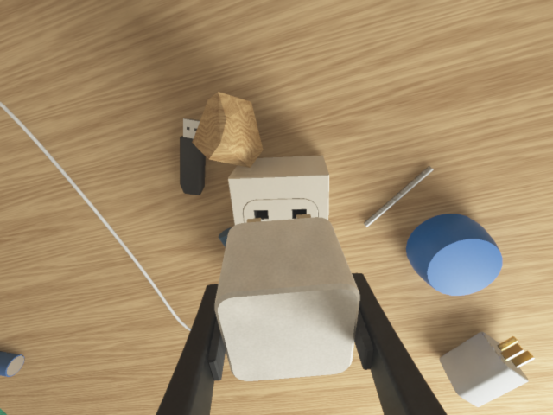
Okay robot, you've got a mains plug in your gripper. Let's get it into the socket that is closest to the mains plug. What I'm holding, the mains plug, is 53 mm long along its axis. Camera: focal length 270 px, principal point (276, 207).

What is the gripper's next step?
Swing the mains plug's rear end 7 degrees to the left and 4 degrees nearer to the camera, pivoting on its tip. Move the mains plug 13 mm further from the camera. Then push it straight in.
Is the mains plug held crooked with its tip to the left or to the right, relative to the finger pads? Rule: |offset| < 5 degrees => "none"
none
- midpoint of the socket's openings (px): (281, 228)
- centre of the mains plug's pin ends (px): (280, 236)
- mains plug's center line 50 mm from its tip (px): (289, 332)
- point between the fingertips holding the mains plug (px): (285, 286)
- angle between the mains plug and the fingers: 2 degrees
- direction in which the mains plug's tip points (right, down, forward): [-0.04, -0.50, 0.87]
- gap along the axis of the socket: 31 mm
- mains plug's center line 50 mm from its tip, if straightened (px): (269, 322)
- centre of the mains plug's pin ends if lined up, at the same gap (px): (277, 259)
